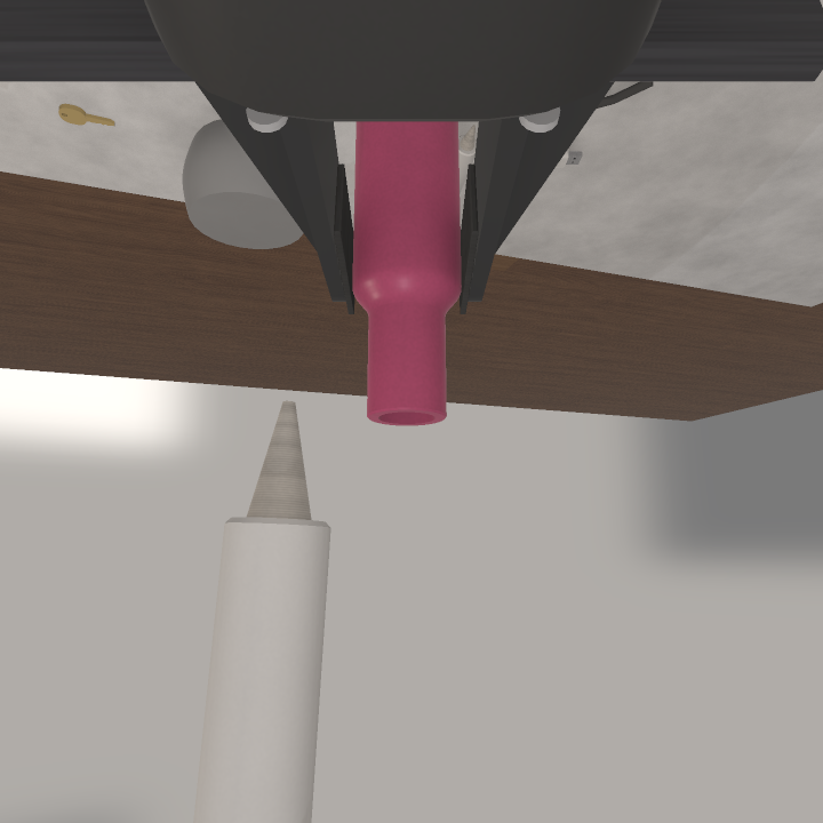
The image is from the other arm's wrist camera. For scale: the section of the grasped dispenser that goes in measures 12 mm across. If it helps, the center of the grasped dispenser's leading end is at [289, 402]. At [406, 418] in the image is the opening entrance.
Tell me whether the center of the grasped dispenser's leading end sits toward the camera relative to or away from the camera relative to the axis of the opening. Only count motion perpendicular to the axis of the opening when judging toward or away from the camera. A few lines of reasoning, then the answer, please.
Leading end at [289, 402], opening at [406, 418]
Gap along the axis ≈ 0.1 mm
Pushed straight in, it lands at [289, 401]
Its miss has a component of 14.0 px toward the camera
Scale that way ≈ 1.08 px/mm
Offset = 14.0 / 1.08 = 13.0 mm
Answer: toward

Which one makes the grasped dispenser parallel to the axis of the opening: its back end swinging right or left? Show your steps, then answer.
Leading end at [289, 402]
50 mm back along its center line: [265, 679]
If it were straight, that would be at [276, 679]
The difference has a component of 11.0 px left
At about 5.81 px/mm, that's 11.0 / 5.81 = 1.9 mm
Its back end leans asin(1.9 / 50) = 2° that way, so its leading end points right
Answer: right

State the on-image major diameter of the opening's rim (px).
57 px

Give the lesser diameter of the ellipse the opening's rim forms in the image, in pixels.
12 px

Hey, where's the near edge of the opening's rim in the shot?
[409, 412]

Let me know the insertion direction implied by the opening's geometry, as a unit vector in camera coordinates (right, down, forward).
[0.00, -0.98, 0.22]

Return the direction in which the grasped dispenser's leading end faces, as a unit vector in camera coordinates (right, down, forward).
[0.04, -0.97, 0.22]
